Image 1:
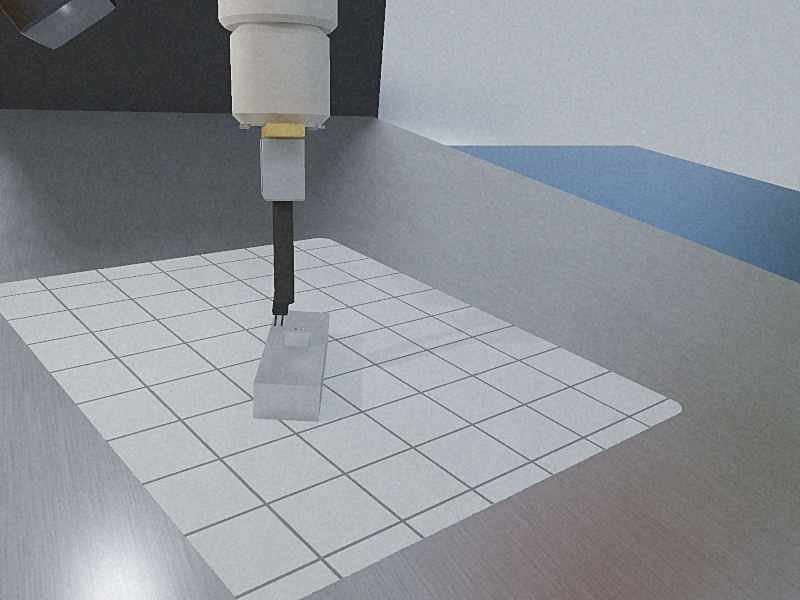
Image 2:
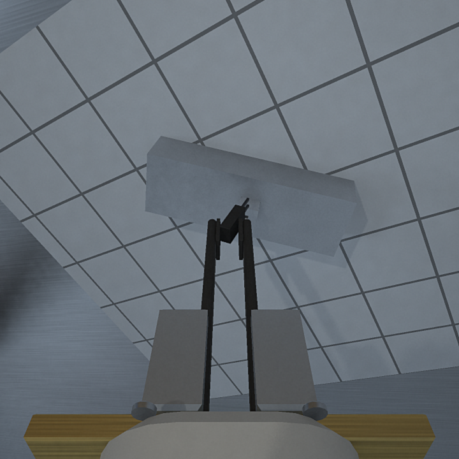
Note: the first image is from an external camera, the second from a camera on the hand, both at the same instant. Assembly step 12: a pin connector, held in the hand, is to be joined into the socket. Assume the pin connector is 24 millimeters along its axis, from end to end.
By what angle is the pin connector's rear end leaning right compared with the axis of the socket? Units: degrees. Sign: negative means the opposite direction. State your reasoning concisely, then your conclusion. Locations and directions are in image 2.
Tip at [248, 202]
20 mm back along its center line: [229, 229]
If it were straight, that would be at [240, 229]
The difference has a component of 11.5 px left
At about 2.5 px/mm, that's 11.5 / 2.5 = 4.6 mm
Its rear end leans asin(4.6 / 20) = 13° that way, so its tip points right
Answer: -13
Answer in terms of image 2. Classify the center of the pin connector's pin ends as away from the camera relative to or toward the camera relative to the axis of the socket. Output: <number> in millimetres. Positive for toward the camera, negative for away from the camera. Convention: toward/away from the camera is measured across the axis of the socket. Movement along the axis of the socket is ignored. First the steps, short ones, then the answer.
Image 2: tip at [248, 202], socket at [245, 220]
Image 1: tip at [278, 325], socket at [298, 328]
Let g be the gap along the axis, d the offset away from image 2's camera, and s the offset to the right in image 2
s ≈ -0.9 mm
In image 2 it looks -8.0 mm out along the axis: 0.59 g + 0.81 d = -8.0
In image 1 it looks 1.4 mm out along the axis: 0.92 g - 0.04 d + 0.4 s = 1.4
Solving: g = 1.4 mm, d = -10.9 mm
Answer: 10.9
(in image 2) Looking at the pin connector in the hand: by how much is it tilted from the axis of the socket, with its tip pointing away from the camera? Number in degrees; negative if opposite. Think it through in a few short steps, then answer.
Tip at [248, 202]
20 mm back along its center line: [229, 229]
If it were straight, that would be at [240, 229]
The difference has a component of 4.2 px away from the camera
At about 1.98 px/mm, that's 4.2 / 1.98 = 2.1 mm
Its rear end leans asin(2.1 / 20) = 6° that way, so its tip points toward the camera
Answer: -6
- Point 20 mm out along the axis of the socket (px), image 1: [299, 294]
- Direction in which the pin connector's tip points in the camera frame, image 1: [-0.19, 0.81, 0.56]
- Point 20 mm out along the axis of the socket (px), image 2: [238, 247]
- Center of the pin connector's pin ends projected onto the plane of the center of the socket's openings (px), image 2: [248, 200]
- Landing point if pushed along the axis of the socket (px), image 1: [278, 327]
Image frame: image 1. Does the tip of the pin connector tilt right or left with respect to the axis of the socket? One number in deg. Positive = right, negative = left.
-5
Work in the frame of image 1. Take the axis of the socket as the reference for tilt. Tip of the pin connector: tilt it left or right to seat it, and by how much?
Right by 5°
